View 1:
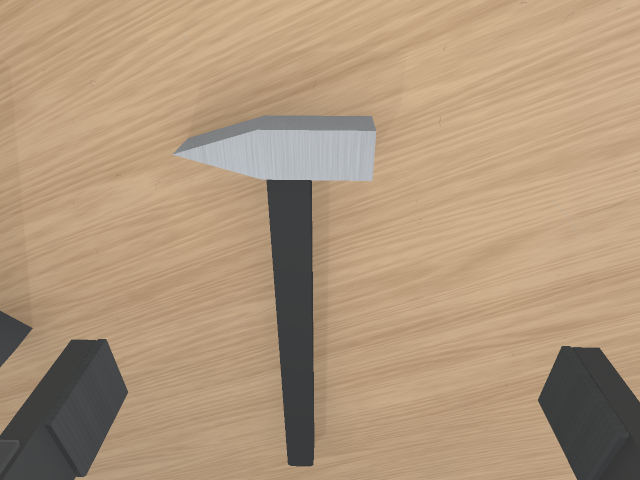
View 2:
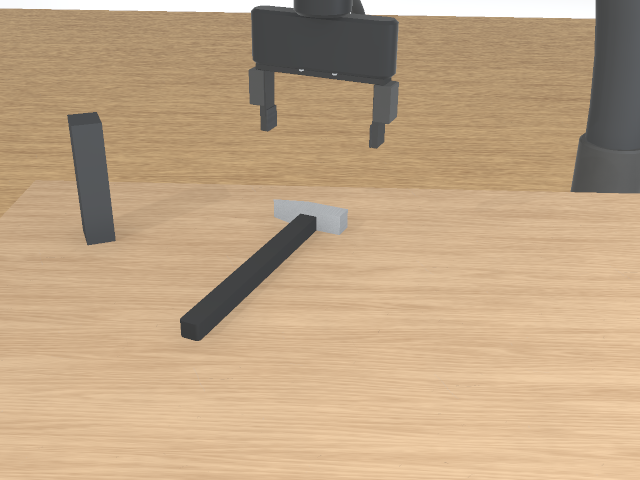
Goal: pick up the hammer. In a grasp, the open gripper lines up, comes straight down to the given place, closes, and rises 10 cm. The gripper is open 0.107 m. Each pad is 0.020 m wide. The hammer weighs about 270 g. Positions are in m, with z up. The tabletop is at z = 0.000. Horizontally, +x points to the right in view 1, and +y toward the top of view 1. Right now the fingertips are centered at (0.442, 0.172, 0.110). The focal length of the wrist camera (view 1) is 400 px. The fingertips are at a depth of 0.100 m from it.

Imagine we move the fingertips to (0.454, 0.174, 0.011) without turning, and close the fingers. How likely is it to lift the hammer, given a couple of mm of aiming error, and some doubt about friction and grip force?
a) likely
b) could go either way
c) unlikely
a
